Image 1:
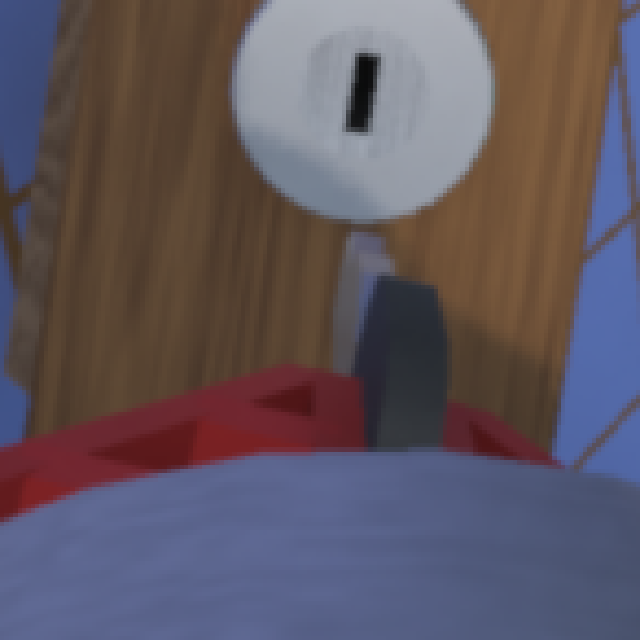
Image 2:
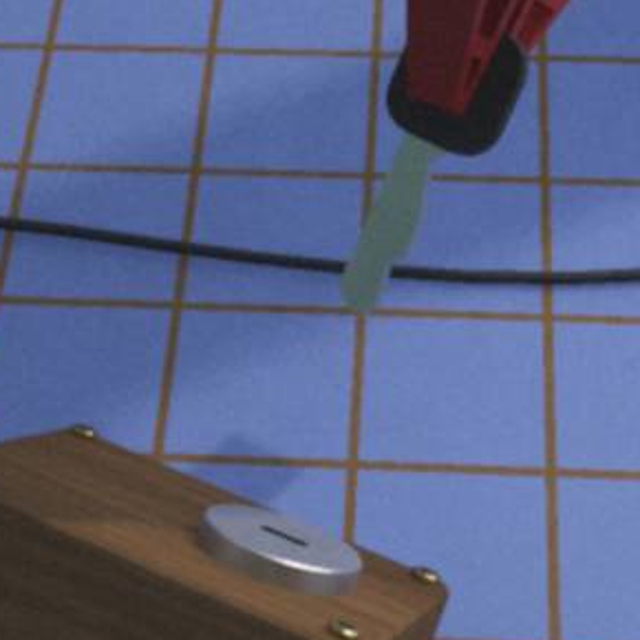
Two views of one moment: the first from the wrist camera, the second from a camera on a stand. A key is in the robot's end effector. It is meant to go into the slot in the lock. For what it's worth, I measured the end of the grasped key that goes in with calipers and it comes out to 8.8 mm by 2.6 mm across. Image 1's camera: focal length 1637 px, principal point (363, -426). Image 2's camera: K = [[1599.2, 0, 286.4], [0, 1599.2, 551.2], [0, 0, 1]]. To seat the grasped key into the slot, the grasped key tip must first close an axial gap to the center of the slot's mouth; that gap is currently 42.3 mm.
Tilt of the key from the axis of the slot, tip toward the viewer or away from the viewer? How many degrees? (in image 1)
away, 6 degrees
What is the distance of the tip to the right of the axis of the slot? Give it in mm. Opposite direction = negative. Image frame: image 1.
0
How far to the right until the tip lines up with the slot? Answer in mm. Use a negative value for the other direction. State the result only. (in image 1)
0
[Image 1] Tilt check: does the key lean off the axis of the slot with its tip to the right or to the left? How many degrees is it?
left, 2 degrees
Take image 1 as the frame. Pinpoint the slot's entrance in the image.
(362, 92)
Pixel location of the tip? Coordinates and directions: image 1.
(358, 258)
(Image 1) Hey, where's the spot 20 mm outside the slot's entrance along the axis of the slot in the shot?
(361, 157)
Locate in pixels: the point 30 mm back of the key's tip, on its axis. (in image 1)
(370, 402)
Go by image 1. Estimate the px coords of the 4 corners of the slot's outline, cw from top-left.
(356, 51), (381, 55), (369, 134), (344, 130)
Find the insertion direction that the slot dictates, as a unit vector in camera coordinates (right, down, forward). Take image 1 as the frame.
[0.01, -0.01, 1.00]
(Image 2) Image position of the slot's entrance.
(284, 536)
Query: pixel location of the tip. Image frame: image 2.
(356, 310)
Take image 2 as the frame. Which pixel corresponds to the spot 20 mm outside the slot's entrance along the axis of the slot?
(319, 432)
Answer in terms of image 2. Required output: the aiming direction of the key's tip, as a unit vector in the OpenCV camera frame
[-0.39, 0.86, 0.32]
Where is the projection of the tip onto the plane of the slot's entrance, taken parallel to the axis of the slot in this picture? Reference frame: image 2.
(281, 535)
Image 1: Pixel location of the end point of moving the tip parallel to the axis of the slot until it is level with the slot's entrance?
(362, 98)
